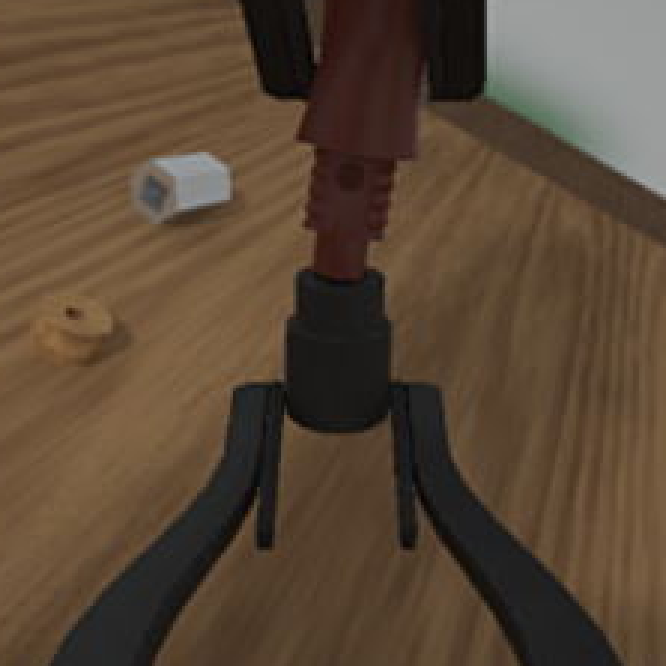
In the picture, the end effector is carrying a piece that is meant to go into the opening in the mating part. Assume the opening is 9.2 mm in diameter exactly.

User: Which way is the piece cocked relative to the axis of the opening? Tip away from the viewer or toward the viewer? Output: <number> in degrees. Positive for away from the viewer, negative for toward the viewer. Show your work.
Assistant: If it were straight, the piece would be seen about 73° from end-on
It's seen about 78° from end-on
Its tail end leans 78 - 73 = 5° away from the viewer, so its tip points toward the viewer
Final answer: -5

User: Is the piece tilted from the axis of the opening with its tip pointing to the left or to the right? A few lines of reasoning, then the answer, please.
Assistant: Tip at [337, 272]
30 mm back along its center line: [369, 73]
If it were straight, that would be at [342, 71]
The difference has a component of 27.8 px to the right
At about 6.94 px/mm, that's 27.8 / 6.94 = 4.0 mm
Its tail end leans asin(4.0 / 30) = 8° that way, so its tip points to the left
Final answer: left
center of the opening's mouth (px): [340, 274]
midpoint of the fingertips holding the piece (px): [373, 94]
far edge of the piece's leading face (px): [337, 267]
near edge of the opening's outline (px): [340, 283]
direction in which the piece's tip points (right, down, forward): [-0.16, 0.95, 0.28]
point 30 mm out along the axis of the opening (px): [345, 78]
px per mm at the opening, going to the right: 6.4
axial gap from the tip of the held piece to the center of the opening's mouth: 1.2 mm
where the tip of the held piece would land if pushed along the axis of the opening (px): [337, 280]
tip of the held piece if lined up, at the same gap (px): [340, 267]
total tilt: 9 degrees
